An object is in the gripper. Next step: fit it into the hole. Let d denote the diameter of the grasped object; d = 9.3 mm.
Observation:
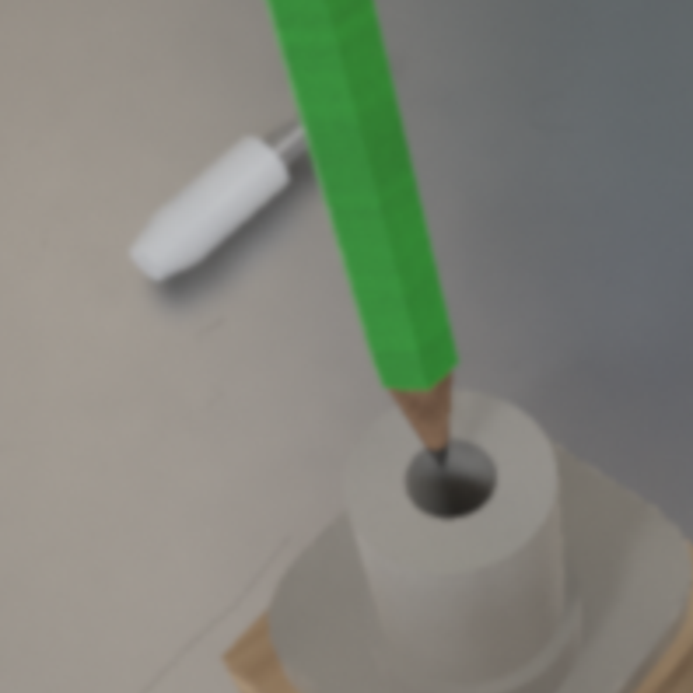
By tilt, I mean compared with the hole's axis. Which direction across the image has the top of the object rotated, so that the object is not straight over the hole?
Left

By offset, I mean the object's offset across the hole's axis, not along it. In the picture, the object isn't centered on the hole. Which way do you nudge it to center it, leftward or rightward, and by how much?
Rightward, 0.7 mm

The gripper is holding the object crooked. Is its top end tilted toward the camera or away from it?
away

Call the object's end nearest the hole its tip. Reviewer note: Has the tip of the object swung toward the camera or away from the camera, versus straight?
The tip has swung 11° toward the camera.

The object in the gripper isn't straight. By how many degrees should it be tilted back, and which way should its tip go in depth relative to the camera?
11°, tip away from the camera

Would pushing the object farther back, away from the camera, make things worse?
Yes
